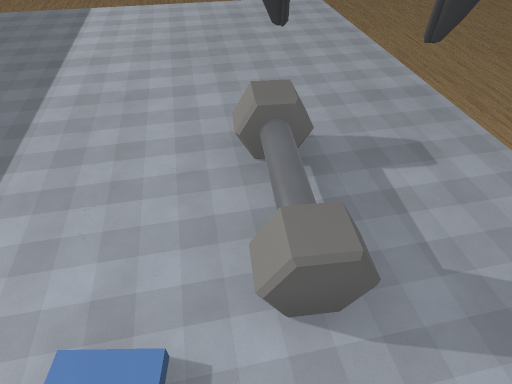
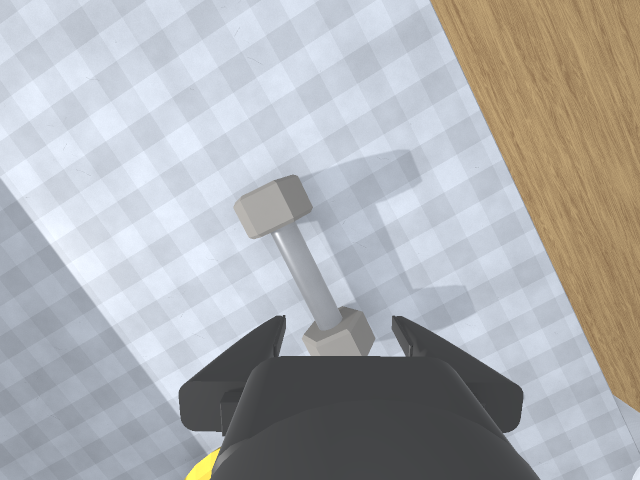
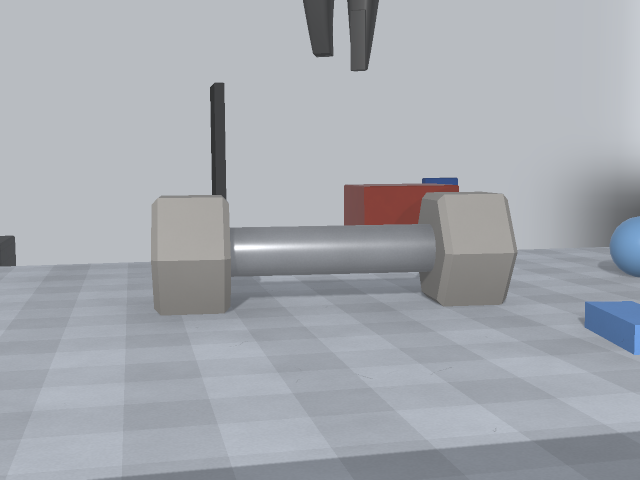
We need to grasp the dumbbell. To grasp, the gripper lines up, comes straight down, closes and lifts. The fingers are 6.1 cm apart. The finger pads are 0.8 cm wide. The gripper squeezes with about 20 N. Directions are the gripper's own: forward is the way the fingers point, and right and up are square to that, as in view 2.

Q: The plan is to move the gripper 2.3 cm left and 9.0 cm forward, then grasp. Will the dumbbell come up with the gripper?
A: No.

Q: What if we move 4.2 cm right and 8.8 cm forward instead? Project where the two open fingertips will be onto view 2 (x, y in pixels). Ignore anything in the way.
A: (345, 277) and (415, 277)

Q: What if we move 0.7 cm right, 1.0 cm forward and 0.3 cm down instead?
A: (300, 319) and (399, 319)
